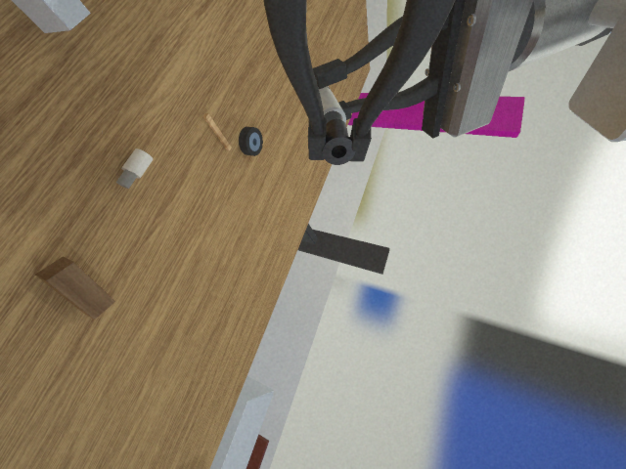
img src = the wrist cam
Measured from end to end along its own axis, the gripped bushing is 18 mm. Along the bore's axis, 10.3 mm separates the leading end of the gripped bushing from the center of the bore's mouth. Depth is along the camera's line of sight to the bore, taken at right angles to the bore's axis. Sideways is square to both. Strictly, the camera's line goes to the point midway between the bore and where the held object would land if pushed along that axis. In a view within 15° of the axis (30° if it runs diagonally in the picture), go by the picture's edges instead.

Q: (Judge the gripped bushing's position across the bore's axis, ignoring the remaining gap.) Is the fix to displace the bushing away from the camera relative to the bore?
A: Yes

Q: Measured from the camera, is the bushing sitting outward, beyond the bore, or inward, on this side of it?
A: Inward

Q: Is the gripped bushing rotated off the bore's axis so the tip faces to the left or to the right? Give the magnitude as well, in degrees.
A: right, 10 degrees
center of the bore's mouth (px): [331, 122]
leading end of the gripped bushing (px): [335, 129]
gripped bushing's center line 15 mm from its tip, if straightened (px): [343, 145]
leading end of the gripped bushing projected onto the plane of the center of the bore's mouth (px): [330, 119]
